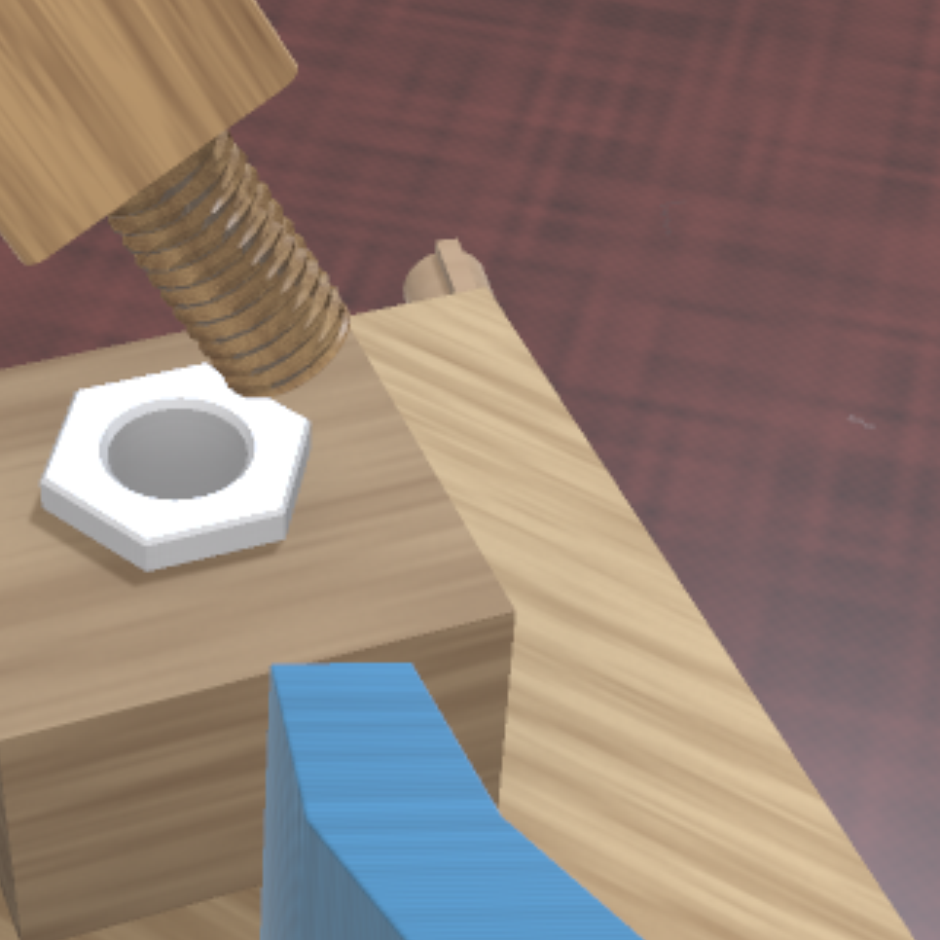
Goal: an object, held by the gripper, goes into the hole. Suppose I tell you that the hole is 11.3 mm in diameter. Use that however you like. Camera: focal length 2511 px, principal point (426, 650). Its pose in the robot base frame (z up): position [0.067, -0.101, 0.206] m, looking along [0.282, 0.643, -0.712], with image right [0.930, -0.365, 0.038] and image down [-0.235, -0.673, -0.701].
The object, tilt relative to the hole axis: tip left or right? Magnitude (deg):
30° right
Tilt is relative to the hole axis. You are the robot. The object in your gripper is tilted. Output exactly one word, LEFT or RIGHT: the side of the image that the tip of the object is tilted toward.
RIGHT
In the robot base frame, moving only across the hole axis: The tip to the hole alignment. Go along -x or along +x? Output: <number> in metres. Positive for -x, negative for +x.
0.0020
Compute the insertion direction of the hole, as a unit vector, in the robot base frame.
[0.00, 0.00, -1.00]
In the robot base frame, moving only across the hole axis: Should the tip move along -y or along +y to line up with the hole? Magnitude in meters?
0.0220 m +y
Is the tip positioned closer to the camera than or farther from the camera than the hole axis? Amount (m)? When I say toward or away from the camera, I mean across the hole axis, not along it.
0.0204 m closer
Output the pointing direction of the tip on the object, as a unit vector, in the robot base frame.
[0.46, -0.20, -0.87]
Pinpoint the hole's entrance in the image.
(177, 447)
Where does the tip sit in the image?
(290, 350)
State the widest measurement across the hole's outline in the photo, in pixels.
140
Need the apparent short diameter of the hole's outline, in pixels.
91
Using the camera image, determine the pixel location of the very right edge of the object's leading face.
(352, 320)
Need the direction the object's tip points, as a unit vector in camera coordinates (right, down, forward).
[0.46, 0.63, 0.62]
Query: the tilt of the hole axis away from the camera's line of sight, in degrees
49
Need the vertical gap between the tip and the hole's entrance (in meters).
0.0262
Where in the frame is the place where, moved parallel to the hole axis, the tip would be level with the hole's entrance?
(290, 624)
